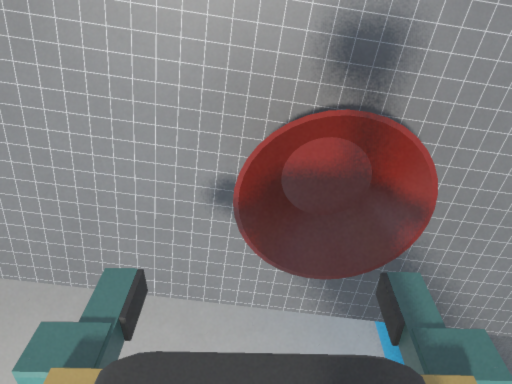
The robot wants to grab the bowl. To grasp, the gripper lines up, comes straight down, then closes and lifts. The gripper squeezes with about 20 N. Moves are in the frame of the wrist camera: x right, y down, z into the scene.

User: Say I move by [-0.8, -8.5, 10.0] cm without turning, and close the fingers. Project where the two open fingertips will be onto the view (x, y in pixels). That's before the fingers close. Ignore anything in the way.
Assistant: [178, 108] and [315, 110]

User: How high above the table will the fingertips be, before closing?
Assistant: 2.3 cm

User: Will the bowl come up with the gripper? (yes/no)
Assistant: no

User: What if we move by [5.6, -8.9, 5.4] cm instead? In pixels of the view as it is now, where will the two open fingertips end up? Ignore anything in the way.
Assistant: [286, 82] and [455, 83]

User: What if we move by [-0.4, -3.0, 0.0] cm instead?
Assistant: [135, 198] and [367, 200]
